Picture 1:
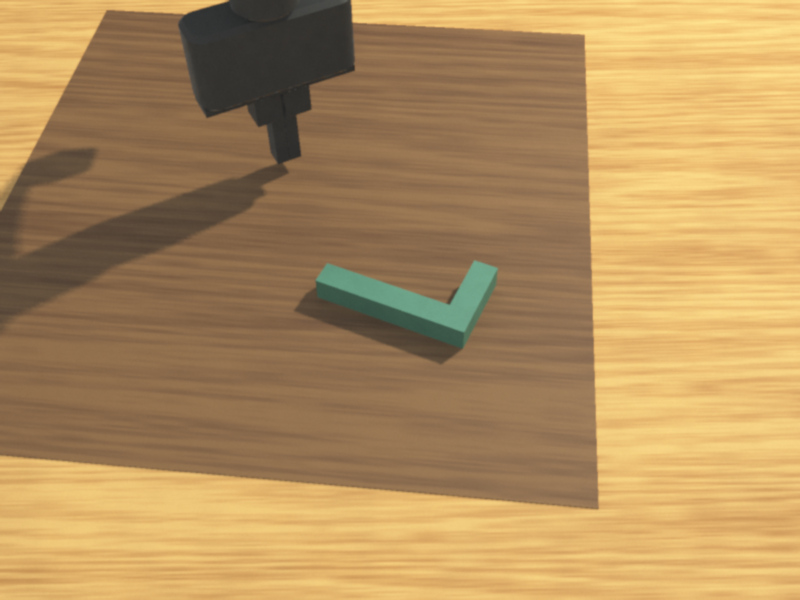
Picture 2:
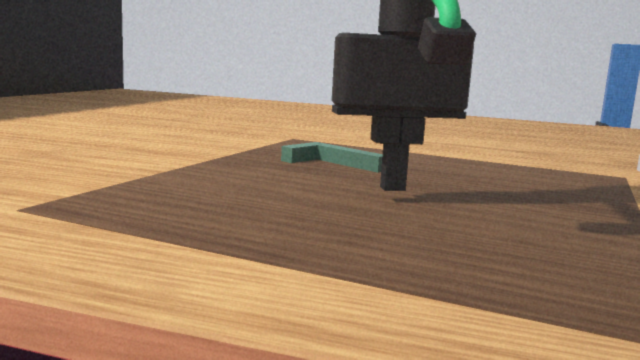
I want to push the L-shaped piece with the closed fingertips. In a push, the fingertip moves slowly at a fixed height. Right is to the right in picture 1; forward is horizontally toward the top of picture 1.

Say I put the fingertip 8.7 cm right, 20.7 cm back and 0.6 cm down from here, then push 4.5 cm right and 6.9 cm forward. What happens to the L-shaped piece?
It slides, and turns counterclockwise by about 35° (seen from above).
